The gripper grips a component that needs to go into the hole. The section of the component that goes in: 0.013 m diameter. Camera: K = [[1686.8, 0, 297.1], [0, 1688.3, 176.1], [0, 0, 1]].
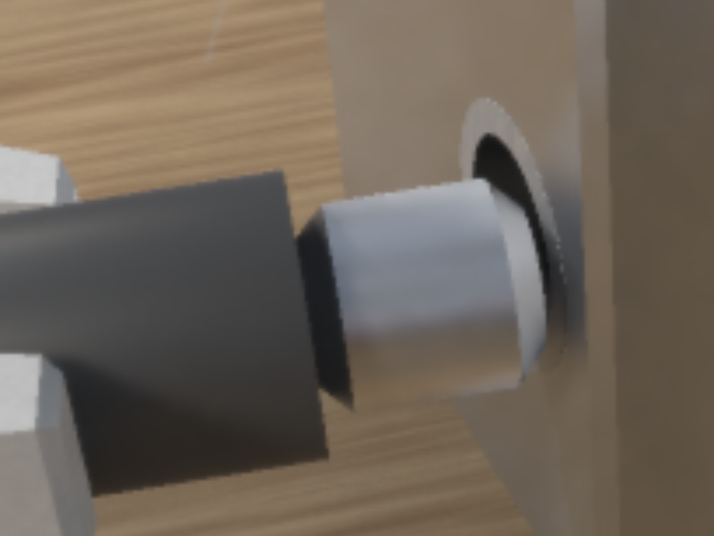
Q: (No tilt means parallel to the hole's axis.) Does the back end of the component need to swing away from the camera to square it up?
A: No
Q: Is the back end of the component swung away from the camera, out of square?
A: Yes
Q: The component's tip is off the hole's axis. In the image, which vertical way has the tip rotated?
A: Down
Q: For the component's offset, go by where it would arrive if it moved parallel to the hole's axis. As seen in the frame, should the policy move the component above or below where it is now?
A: Above
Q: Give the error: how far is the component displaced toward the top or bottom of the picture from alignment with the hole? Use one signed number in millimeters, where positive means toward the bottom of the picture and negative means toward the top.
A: +2.8 mm
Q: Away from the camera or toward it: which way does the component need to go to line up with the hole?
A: away
